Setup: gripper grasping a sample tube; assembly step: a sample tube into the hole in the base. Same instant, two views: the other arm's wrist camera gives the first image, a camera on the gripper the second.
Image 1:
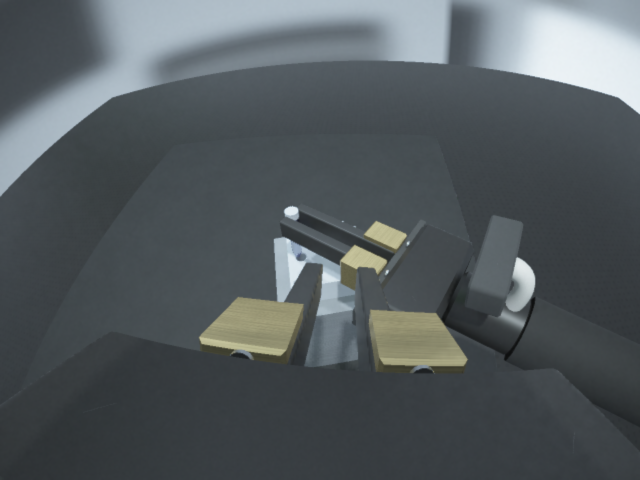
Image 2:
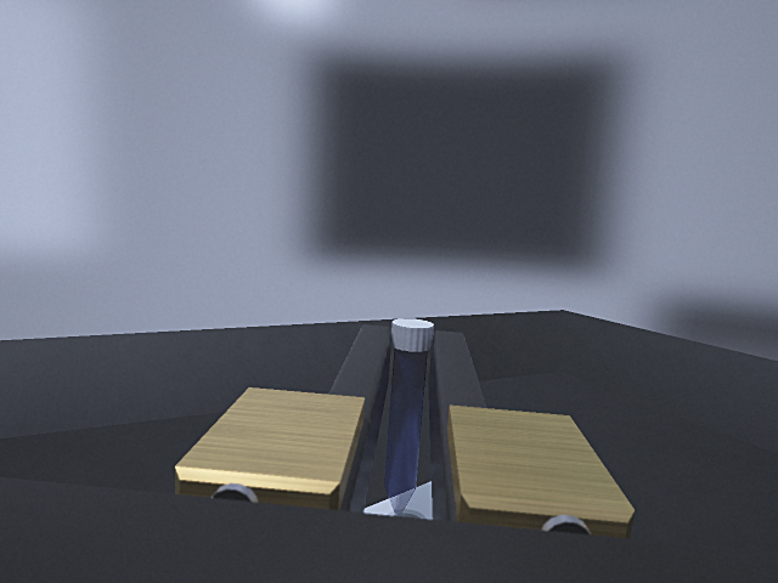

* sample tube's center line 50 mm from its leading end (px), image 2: (410, 354)
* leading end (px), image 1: (298, 256)
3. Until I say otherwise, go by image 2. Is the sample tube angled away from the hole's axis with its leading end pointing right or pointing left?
left
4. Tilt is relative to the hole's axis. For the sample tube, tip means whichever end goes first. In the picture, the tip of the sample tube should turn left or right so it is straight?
right
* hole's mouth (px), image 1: (301, 256)
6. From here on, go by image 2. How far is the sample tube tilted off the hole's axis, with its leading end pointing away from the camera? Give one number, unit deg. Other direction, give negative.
1
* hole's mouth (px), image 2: (406, 520)
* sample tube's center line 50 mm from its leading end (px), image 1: (292, 218)
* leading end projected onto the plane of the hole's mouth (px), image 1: (298, 257)
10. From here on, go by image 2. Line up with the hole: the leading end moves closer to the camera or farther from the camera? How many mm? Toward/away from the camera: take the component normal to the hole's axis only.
closer, 1.6 mm
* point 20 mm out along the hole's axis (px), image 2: (409, 457)
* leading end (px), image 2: (398, 512)
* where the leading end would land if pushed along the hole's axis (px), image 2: (398, 516)
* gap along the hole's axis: 1.5 mm
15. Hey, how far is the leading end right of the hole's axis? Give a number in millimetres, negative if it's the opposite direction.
-2.5
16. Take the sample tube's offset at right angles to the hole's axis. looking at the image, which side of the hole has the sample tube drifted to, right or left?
left
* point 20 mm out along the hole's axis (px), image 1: (298, 242)
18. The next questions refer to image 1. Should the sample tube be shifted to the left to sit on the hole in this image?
No
